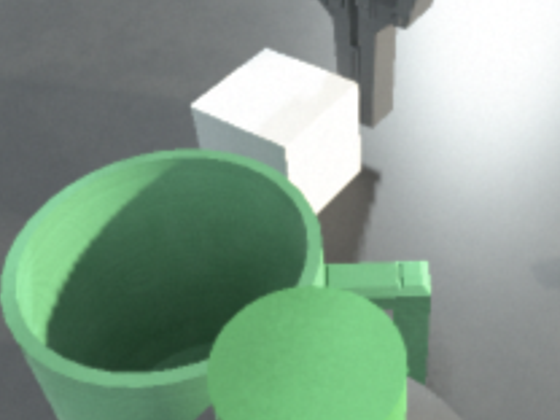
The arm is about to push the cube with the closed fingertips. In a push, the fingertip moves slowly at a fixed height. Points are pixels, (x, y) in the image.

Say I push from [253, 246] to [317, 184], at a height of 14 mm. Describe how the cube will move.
It slides, and turns counterclockwise by about 30° (seen from above).
